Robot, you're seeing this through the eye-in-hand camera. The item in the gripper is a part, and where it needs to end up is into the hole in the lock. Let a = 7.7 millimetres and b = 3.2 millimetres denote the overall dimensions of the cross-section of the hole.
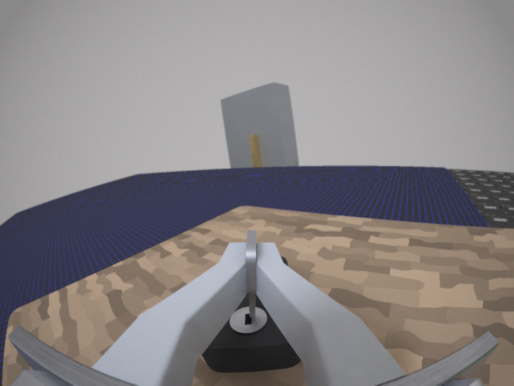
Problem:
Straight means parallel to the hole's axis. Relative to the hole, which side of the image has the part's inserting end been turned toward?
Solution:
Left
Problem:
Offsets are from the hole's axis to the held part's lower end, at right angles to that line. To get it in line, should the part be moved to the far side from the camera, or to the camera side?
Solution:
To the camera side, 1 mm.
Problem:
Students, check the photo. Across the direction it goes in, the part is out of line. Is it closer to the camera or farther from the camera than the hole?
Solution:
Farther
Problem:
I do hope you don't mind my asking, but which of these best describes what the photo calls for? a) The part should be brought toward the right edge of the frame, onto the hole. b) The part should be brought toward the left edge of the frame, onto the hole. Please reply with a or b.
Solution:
b
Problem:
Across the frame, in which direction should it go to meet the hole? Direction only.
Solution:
left
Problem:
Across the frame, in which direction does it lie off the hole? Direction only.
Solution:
right
